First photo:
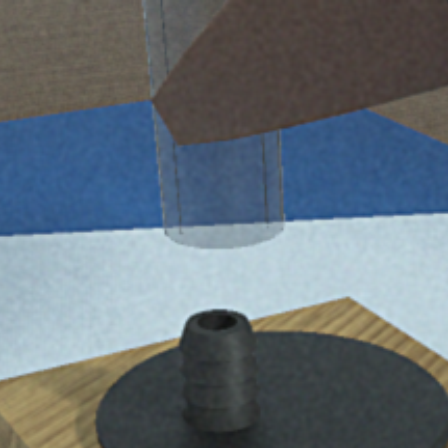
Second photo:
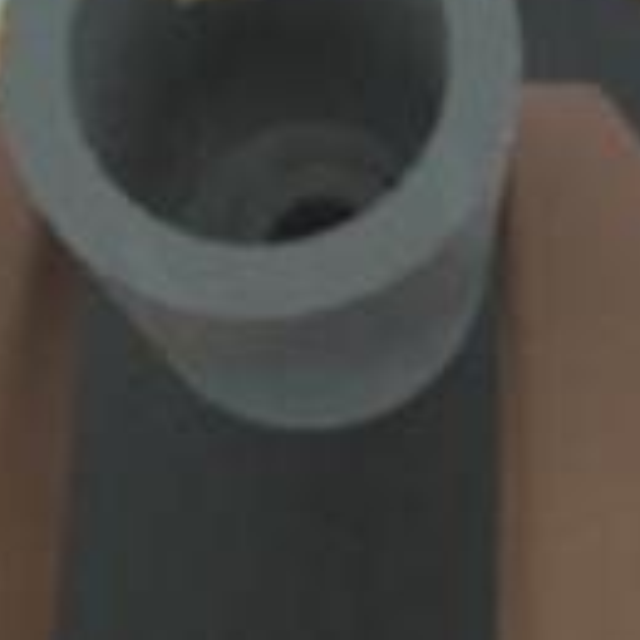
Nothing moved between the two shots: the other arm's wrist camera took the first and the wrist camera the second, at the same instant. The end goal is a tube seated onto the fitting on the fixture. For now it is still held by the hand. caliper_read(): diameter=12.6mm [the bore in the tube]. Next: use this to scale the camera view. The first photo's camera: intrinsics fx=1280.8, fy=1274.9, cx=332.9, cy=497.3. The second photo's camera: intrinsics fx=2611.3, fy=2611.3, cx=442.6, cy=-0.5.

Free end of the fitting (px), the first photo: (217, 322)
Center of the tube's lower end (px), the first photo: (224, 229)
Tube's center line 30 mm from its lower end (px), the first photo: (209, 9)
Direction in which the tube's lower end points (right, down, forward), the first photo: [0.02, 0.86, 0.51]
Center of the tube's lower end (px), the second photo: (309, 250)
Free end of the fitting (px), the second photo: (323, 250)
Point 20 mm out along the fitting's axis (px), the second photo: (302, 199)
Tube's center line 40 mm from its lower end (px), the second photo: (262, 71)
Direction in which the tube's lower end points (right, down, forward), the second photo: [-0.01, 0.24, 0.97]
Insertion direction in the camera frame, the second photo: [0.00, 0.21, 0.98]
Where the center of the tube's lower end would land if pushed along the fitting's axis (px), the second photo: (324, 282)
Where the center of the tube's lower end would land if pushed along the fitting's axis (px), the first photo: (228, 323)
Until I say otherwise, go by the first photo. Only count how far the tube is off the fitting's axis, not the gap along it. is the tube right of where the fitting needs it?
yes
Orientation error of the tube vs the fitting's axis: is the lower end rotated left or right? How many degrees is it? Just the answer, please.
Right, 1°
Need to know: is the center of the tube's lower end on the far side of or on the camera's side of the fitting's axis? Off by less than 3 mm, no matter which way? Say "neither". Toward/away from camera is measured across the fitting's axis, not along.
neither
